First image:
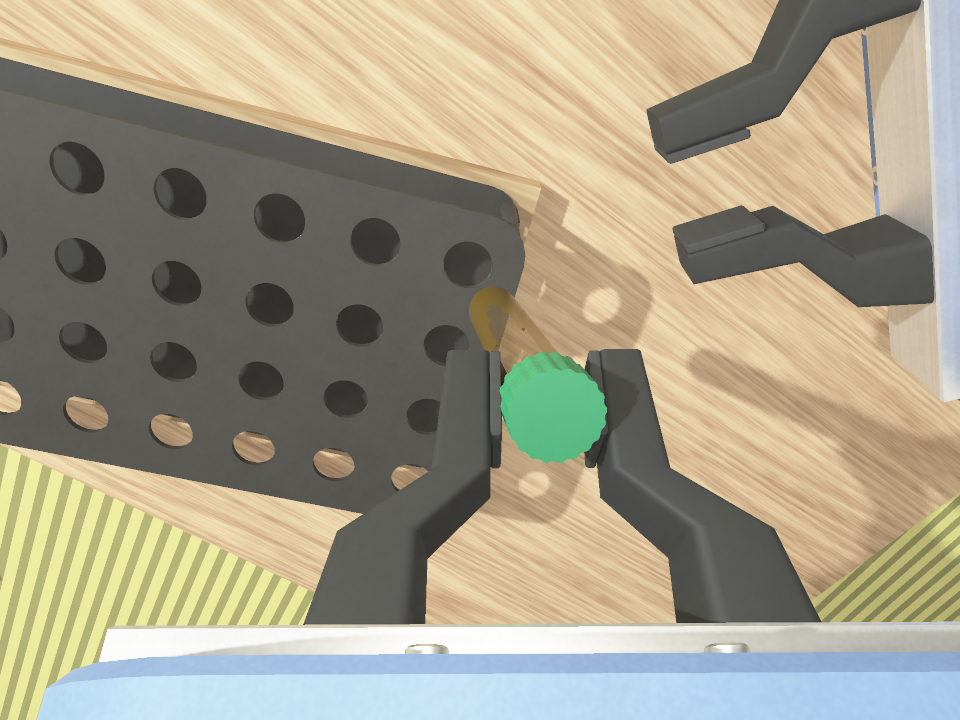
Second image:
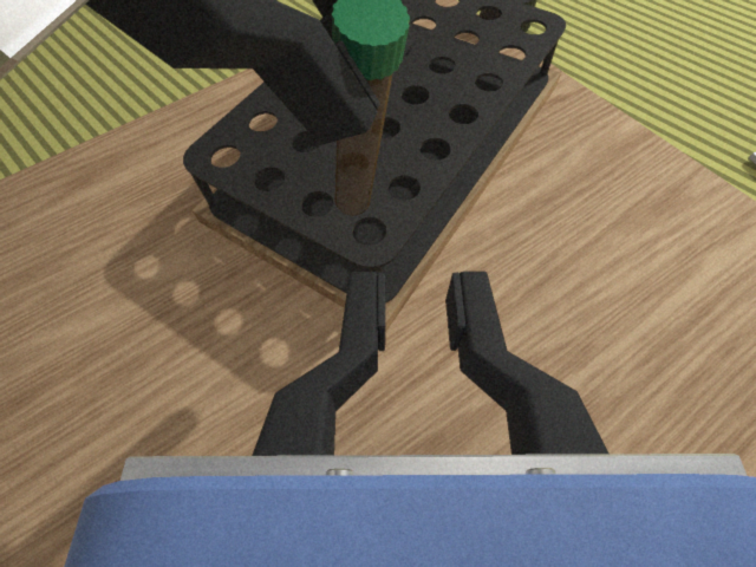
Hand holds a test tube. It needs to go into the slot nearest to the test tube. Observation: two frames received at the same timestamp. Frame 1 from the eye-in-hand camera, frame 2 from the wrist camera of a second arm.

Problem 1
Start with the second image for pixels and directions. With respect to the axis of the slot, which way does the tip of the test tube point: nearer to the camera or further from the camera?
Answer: further
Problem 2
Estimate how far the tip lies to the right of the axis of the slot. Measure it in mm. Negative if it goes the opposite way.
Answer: -5.2
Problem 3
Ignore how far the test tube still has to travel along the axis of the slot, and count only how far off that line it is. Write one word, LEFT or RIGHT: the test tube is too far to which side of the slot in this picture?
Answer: LEFT
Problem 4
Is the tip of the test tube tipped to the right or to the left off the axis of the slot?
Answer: left
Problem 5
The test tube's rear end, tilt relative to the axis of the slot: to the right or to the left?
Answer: right
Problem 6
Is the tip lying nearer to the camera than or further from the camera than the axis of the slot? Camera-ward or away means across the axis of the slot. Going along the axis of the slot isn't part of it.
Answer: nearer
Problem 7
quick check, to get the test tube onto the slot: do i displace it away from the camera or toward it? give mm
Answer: away from the camera, 5.2 mm
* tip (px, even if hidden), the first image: (492, 309)
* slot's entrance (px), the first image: (467, 265)
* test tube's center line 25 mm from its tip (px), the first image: (507, 333)
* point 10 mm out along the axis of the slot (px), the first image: (467, 277)
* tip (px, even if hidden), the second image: (352, 201)
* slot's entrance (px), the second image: (369, 230)
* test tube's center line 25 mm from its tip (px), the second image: (356, 160)
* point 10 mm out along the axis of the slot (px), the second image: (367, 216)
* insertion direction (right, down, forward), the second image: [0.04, 0.49, 0.87]
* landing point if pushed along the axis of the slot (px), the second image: (358, 242)
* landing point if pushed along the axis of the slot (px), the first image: (491, 273)
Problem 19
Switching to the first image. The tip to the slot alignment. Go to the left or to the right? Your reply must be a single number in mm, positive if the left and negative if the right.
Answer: 7.0
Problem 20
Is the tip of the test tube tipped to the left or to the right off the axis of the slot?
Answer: left
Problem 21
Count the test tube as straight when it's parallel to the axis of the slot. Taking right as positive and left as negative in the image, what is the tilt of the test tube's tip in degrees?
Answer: -7°
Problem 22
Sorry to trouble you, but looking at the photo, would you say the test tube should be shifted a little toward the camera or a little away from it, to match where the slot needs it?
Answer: toward
